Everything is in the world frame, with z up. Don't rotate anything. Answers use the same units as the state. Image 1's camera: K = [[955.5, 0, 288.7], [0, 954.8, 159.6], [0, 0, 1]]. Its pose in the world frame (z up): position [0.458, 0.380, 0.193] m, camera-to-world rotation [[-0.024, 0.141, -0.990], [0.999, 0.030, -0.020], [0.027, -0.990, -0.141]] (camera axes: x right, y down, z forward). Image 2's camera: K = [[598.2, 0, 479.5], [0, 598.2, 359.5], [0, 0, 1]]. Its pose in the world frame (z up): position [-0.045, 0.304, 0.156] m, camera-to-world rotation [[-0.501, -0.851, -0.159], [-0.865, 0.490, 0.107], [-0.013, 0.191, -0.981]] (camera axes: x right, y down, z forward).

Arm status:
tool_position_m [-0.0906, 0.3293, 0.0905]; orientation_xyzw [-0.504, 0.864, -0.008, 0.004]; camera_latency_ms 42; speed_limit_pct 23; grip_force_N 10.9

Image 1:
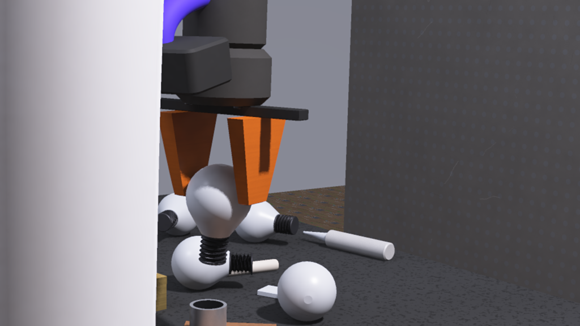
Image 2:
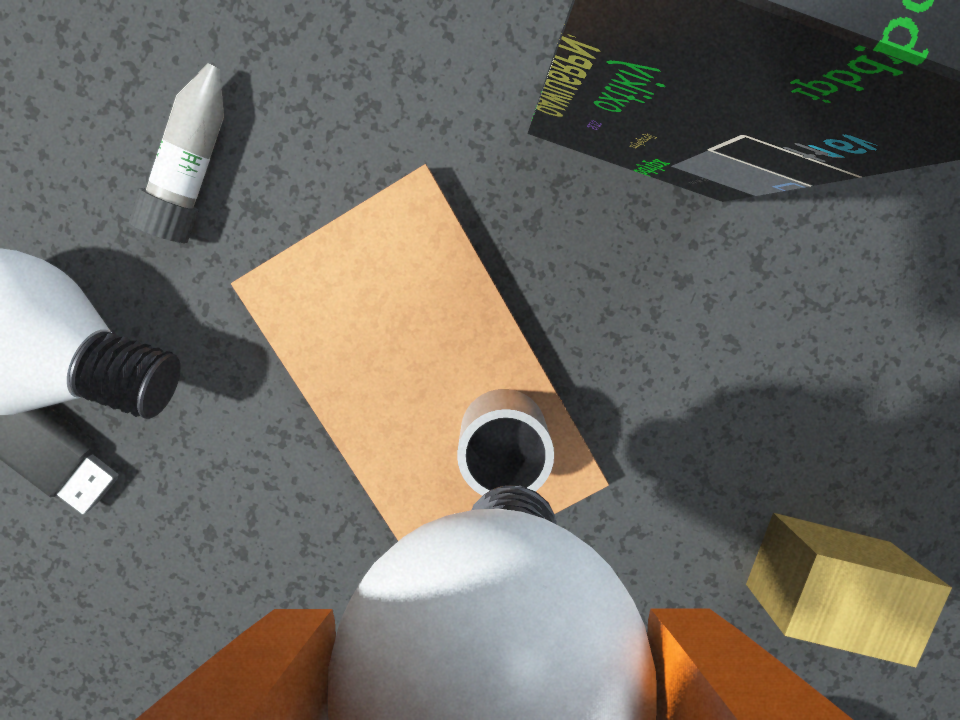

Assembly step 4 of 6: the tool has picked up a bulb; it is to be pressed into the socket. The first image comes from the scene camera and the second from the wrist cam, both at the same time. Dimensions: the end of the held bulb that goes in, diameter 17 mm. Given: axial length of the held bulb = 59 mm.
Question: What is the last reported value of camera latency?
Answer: 42 ms
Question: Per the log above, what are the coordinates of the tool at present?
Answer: [-0.0906, 0.3293, 0.0905]
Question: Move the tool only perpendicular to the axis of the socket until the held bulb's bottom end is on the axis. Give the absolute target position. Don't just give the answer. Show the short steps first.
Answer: Now at [-0.0906, 0.3293, 0.0905]
Move by [0.0042, -0.0016, 0.0000]
x: -0.0906 + 0.0042 = -0.0864
y: 0.3293 - 0.0016 = 0.3277
z: 0.0905 + 0.0000 = 0.0905
=> [-0.0864, 0.3277, 0.0905]
